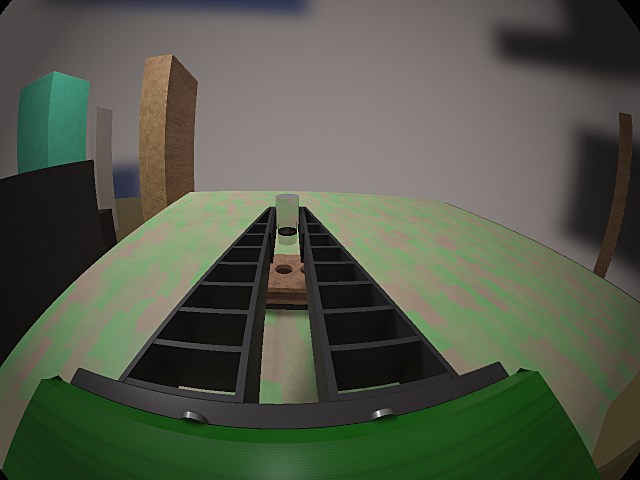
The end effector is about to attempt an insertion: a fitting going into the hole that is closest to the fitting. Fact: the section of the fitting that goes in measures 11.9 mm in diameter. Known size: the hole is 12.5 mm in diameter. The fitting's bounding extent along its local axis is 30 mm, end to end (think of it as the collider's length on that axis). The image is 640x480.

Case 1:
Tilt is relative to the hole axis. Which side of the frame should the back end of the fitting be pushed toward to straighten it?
Right
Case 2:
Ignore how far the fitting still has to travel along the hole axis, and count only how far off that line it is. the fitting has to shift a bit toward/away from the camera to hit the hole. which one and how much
away, 2.4 mm
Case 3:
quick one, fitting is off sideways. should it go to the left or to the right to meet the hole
to the left
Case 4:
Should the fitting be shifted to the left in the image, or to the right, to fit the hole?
It should be shifted to the left.
